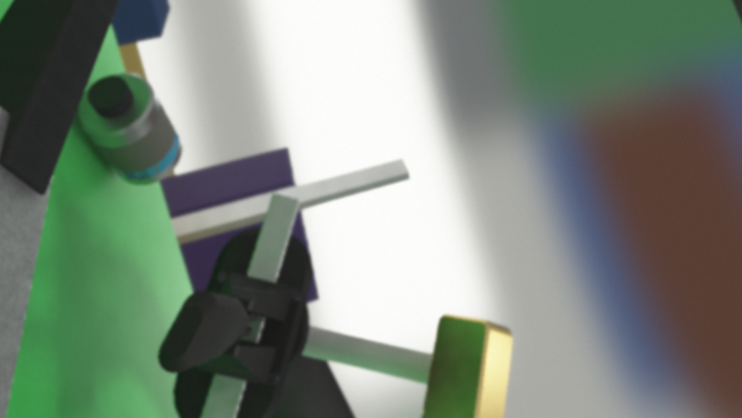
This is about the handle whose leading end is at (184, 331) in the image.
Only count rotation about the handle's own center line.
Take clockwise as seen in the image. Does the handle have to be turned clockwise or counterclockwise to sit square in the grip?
counterclockwise
